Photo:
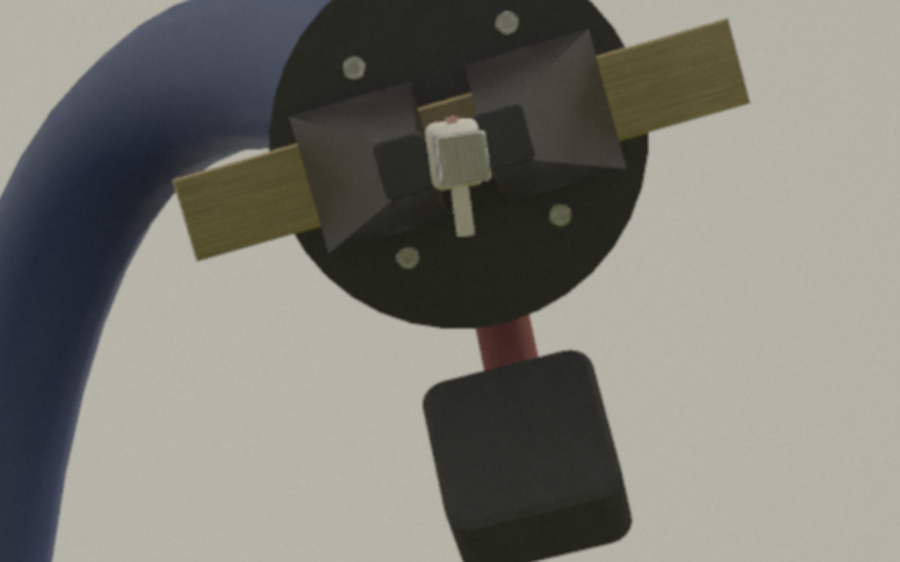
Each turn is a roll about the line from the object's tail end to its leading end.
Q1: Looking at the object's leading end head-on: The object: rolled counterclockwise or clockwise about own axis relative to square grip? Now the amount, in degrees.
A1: Clockwise, 8°
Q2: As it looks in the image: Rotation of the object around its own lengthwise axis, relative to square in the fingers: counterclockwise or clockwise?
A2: Clockwise
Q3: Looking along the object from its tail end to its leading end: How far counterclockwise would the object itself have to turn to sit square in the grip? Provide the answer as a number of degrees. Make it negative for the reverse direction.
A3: -8
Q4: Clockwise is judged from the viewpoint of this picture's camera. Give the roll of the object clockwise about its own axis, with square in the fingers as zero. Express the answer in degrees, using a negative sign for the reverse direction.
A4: +8
